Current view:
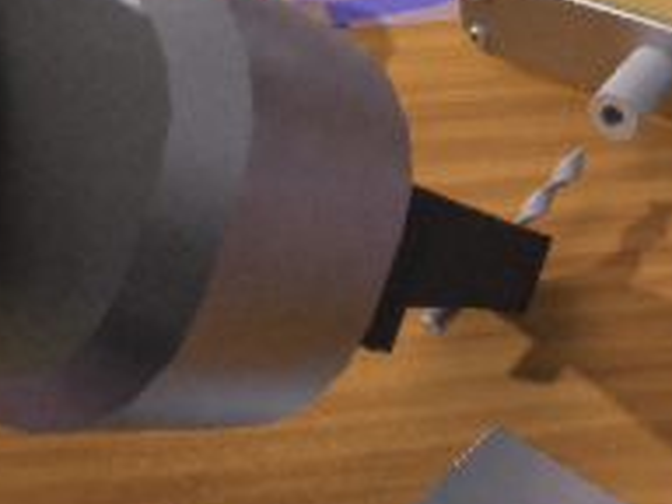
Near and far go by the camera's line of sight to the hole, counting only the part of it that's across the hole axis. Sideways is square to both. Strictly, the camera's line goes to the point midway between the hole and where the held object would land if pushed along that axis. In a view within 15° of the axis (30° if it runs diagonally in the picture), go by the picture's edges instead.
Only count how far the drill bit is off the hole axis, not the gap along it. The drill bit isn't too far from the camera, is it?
Yes, it is.
